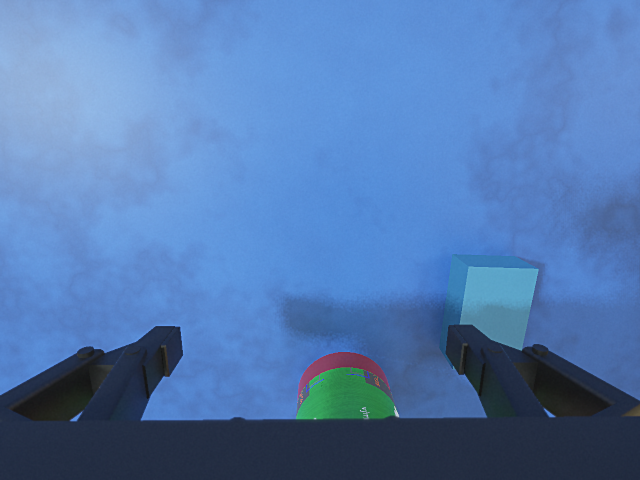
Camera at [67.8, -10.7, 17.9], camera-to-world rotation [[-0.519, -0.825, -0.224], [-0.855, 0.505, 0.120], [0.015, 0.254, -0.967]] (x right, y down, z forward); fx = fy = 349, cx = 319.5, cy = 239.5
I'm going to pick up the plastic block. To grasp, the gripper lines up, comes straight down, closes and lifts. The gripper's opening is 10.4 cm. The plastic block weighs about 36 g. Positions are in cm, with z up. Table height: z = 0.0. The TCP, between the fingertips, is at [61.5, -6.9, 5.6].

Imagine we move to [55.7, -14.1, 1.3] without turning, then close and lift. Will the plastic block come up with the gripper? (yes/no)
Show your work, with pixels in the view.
Open fingertips: [390, 316] and [586, 315]
Their height above the table: 1.3 cm
Way in: clear.
The fingers overlap it by 0.8 cm from their tips.
Width at the pads: 3.4 cm
Once gripped, the pads press on it head-on.
Weight: about 36 g
Center of mass: [484, 311], 0.1 cm horizontally from the middle of where it's gripped
The pads can hold that.
Answer: yes

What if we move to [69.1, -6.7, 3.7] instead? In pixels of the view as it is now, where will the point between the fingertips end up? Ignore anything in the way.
[211, 174]

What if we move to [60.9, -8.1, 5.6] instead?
[349, 337]

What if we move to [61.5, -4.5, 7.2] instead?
[256, 394]

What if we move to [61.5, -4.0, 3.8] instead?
[260, 348]

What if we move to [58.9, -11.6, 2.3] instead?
[426, 300]

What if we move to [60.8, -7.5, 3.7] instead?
[335, 323]

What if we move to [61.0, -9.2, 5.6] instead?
[372, 322]

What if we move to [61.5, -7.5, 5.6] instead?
[328, 332]
